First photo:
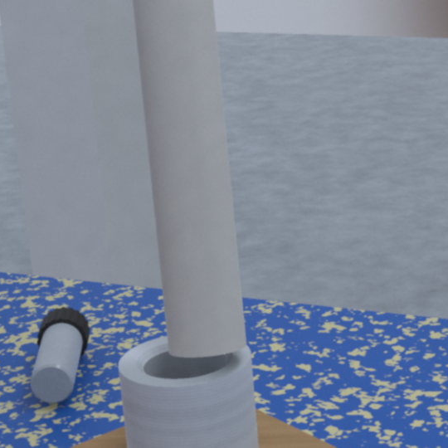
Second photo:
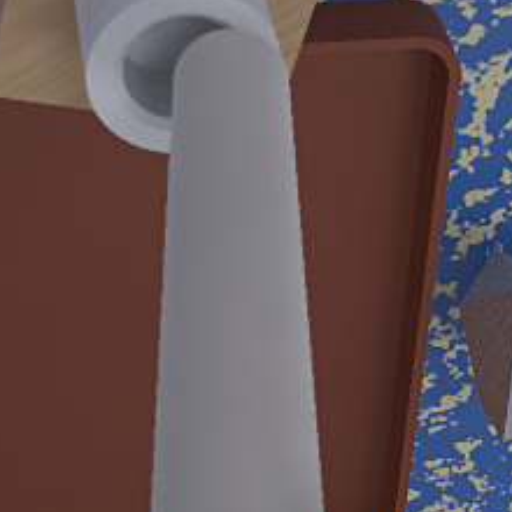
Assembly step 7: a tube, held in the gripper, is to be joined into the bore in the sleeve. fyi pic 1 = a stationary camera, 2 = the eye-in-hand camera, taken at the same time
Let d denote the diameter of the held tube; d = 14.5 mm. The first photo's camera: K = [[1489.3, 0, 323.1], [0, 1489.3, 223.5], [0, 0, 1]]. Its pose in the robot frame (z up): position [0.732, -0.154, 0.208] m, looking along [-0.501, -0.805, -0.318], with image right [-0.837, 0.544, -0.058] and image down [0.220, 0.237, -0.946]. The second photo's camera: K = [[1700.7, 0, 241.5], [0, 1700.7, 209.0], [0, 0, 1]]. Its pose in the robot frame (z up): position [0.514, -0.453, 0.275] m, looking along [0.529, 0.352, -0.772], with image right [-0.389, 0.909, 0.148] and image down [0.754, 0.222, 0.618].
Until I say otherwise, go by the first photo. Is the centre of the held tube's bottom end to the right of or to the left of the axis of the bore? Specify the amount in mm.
Right, 4.4 mm

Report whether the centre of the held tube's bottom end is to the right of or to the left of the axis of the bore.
Right

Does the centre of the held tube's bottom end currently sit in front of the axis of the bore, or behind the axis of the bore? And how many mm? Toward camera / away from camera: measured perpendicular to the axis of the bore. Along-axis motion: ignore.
In front, 3.4 mm

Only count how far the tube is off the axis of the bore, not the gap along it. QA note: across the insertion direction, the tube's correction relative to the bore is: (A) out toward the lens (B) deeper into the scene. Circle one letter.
B

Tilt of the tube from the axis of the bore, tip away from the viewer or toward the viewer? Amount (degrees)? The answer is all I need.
Toward, 11 degrees

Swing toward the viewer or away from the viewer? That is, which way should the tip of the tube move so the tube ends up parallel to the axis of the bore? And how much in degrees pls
Away, 11 degrees

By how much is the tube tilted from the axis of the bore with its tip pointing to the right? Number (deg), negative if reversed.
0
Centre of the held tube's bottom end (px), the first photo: [207, 348]
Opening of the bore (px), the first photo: [184, 358]
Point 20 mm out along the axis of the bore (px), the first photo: [175, 259]
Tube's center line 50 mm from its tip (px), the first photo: [180, 79]
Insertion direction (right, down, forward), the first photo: [0.06, 0.95, 0.32]
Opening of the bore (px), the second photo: [184, 73]
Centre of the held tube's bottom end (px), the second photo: [231, 81]
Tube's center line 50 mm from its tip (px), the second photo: [234, 300]
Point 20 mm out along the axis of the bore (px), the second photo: [205, 168]
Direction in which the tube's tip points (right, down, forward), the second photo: [-0.01, -0.51, 0.86]
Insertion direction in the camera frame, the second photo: [-0.15, -0.62, 0.77]
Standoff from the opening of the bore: 3.1 mm
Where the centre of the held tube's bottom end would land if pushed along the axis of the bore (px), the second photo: [227, 68]
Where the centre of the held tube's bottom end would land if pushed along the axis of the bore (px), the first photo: [209, 363]

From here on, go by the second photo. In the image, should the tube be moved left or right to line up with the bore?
Left
